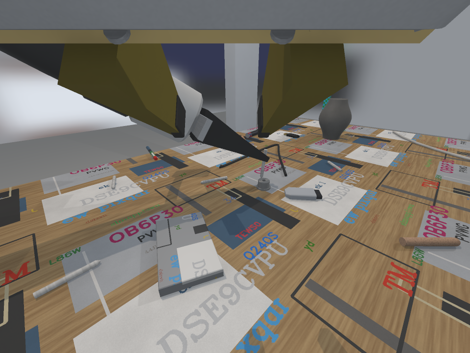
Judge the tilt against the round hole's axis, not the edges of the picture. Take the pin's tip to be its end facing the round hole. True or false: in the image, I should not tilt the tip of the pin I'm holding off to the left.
True

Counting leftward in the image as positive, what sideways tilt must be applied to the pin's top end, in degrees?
5°

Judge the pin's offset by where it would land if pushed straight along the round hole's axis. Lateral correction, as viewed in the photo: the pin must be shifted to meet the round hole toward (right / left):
Right

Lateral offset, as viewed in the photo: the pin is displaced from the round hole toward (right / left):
Left
